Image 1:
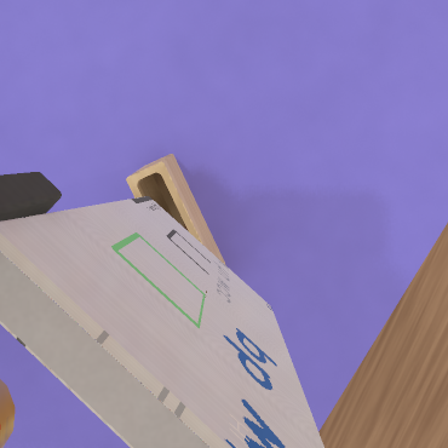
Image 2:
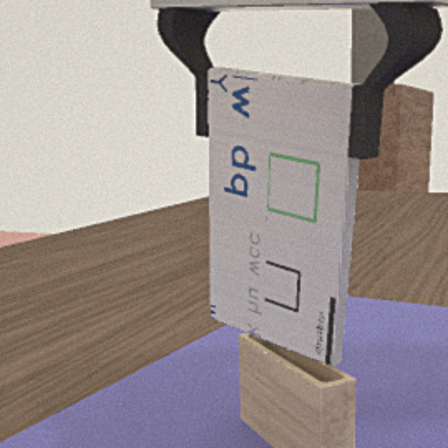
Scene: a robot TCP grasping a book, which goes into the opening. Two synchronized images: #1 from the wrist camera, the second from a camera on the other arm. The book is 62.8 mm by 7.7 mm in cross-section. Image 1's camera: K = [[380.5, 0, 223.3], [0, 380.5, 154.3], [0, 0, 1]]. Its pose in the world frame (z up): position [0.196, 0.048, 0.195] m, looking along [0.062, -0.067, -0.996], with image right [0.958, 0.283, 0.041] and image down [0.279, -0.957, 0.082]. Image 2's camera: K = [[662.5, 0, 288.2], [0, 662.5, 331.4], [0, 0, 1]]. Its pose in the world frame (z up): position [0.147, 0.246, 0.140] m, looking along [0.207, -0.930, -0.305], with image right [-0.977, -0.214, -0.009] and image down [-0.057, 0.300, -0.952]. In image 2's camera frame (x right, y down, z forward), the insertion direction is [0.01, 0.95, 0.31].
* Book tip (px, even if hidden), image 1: (202, 258)
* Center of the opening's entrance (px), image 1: (183, 251)
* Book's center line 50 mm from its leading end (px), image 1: (191, 298)
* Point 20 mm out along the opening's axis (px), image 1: (179, 270)
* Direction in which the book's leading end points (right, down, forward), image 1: [0.00, 0.07, 1.00]
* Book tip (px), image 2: (272, 338)
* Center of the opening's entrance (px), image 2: (291, 354)
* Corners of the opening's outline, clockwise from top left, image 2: (245, 335), (266, 331), (346, 378), (323, 383)
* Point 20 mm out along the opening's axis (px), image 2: (291, 307)
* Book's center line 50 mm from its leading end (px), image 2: (276, 218)
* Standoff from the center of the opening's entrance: 6.9 mm
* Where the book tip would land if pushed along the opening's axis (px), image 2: (272, 354)
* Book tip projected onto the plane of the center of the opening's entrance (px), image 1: (203, 251)
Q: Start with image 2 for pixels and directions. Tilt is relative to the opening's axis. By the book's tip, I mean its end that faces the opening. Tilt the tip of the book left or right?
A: Right
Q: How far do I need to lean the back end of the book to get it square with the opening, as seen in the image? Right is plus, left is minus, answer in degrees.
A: -3°
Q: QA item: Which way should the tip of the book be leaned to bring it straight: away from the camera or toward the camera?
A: The tip should be leaned 9° toward the camera.
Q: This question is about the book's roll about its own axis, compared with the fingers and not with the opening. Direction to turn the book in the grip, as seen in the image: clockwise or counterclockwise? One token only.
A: clockwise
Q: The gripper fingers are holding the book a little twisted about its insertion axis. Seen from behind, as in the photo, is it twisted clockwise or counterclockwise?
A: Counterclockwise
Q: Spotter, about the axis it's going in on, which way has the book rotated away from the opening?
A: Counterclockwise
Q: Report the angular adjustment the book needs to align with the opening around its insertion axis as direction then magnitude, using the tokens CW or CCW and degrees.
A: CW 24
